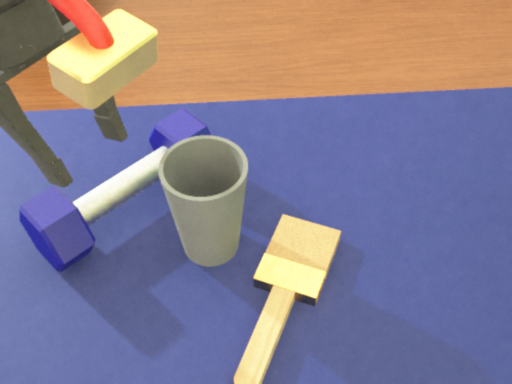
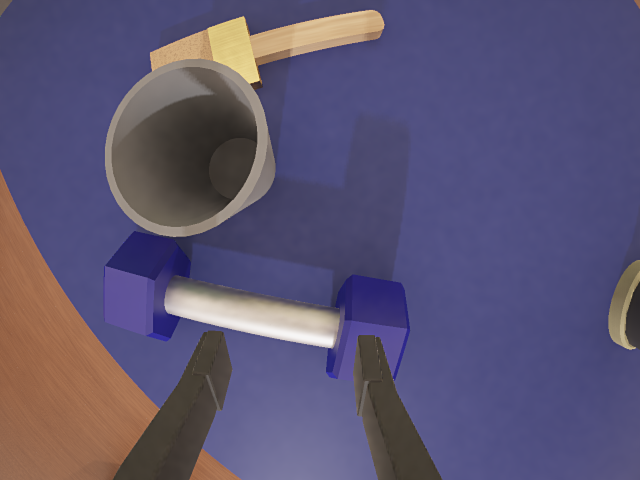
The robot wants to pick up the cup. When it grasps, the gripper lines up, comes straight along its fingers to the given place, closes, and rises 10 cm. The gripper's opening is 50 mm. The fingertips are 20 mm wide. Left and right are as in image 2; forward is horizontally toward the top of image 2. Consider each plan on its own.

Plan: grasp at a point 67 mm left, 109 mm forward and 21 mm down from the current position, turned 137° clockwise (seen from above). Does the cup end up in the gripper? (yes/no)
no

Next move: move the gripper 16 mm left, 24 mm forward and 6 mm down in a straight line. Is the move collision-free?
Yes

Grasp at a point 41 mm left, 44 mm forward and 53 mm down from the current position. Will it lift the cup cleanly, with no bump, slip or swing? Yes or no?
No

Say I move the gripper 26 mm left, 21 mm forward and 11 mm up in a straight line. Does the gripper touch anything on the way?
No.

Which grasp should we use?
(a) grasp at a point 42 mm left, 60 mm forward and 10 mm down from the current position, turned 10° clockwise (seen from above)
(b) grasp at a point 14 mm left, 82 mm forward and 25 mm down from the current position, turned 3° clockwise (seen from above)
(b)

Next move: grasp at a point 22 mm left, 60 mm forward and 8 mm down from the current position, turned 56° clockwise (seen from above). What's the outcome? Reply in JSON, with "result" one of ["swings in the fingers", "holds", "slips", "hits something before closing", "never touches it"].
{"result": "holds"}

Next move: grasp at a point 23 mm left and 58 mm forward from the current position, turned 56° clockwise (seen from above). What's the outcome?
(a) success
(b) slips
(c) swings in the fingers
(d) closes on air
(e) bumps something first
a

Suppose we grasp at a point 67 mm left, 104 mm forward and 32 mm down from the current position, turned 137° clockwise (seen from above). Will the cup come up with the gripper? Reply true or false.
false

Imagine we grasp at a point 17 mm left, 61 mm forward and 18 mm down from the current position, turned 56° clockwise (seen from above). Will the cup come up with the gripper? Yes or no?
Yes

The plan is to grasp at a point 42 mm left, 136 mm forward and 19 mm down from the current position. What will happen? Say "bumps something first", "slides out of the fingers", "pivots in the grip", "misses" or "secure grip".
misses
